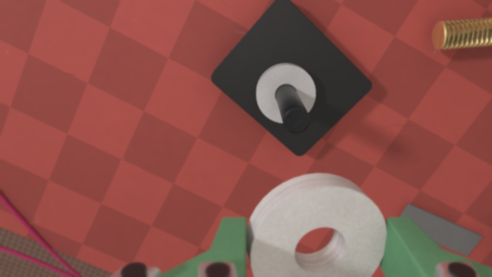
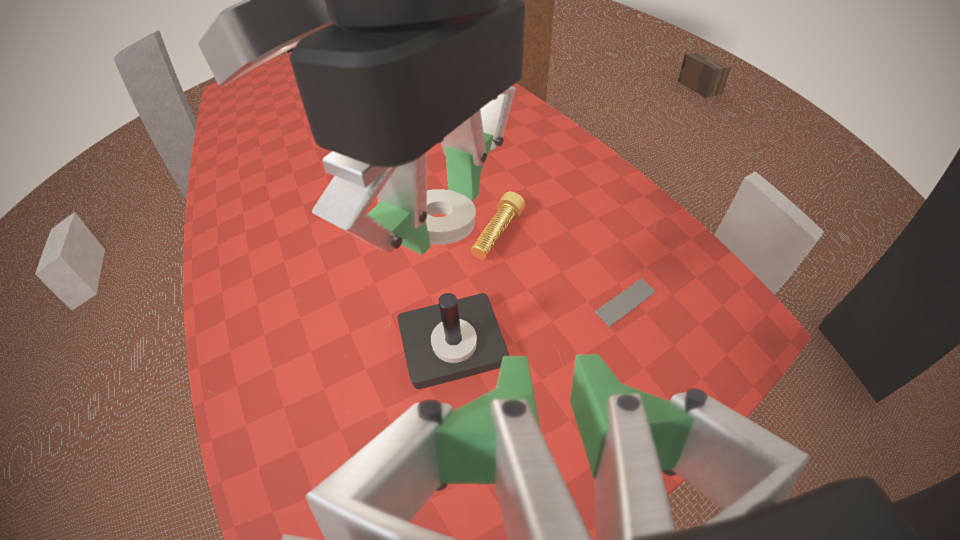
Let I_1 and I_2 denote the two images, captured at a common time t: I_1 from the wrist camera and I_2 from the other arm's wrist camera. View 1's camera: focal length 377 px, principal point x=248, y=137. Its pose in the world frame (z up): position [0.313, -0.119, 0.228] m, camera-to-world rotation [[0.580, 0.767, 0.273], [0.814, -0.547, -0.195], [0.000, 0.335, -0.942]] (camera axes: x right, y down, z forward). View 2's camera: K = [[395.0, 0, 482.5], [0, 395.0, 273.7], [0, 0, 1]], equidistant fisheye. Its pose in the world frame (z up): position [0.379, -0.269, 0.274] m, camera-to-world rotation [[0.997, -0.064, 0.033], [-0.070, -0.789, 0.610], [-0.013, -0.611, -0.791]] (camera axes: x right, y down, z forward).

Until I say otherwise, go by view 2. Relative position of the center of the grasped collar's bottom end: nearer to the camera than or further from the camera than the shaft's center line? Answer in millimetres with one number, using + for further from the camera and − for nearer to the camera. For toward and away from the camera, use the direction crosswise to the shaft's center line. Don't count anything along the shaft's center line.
-8

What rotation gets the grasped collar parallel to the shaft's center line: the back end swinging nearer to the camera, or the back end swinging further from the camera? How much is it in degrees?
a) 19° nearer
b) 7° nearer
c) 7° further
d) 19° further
b

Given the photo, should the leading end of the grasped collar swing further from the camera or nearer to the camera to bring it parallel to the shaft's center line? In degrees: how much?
7° further

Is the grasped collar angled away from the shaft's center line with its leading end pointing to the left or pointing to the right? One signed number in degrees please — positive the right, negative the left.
-6

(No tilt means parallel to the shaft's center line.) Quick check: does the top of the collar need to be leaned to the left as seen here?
Yes.
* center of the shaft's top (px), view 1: x=296, y=121
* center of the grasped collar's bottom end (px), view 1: x=310, y=232
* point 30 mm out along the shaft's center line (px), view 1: x=306, y=145
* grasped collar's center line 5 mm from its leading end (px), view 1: x=317, y=244
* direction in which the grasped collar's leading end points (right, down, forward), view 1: [-0.17, -0.33, 0.93]
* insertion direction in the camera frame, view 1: [0.00, -0.34, 0.94]
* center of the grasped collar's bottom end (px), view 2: x=438, y=221
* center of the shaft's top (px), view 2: x=447, y=299
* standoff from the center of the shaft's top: 76 mm
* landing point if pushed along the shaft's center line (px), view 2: x=451, y=310
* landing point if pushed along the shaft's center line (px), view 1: x=284, y=134
